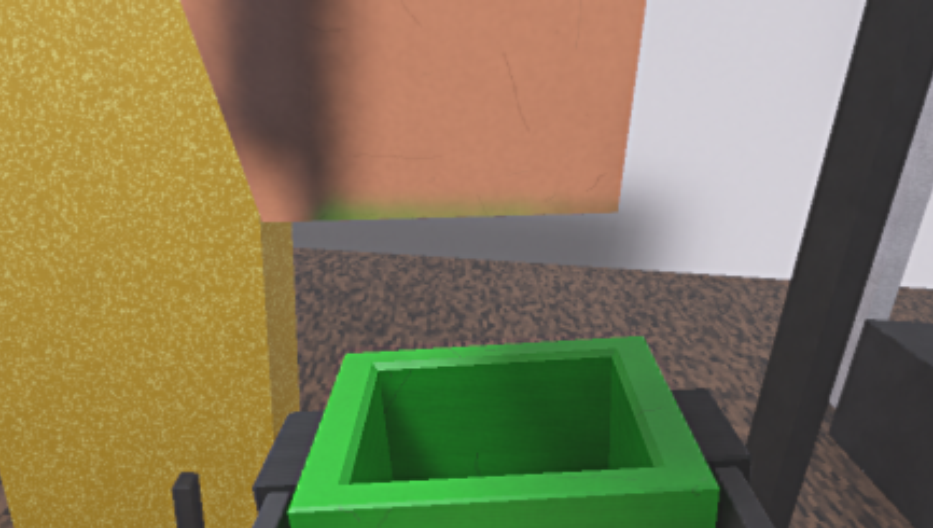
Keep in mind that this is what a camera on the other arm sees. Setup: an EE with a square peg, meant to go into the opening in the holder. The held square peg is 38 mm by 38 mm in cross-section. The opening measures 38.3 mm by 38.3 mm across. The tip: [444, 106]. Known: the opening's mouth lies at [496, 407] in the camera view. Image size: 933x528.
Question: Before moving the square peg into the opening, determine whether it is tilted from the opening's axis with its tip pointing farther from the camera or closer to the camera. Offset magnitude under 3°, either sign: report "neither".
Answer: Farther
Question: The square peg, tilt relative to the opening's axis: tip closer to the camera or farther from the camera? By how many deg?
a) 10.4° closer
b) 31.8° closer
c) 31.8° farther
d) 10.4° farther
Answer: c
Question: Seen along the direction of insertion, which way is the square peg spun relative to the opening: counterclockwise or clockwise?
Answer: It's spun clockwise.
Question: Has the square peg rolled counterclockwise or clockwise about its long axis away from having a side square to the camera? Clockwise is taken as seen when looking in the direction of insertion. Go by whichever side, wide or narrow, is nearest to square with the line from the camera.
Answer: Clockwise
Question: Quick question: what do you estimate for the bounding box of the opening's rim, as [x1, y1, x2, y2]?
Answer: [346, 350, 655, 480]
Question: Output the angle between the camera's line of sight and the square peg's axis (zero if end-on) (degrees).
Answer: 52.7°
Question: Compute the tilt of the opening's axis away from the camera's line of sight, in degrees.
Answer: 65.4°
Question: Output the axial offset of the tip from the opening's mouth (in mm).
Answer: 39.2 mm
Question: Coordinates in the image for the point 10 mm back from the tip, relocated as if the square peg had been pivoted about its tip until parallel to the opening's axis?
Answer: [436, 6]
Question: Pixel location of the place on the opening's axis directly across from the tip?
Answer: [480, 103]
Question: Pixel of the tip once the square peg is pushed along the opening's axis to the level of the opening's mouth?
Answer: [467, 409]
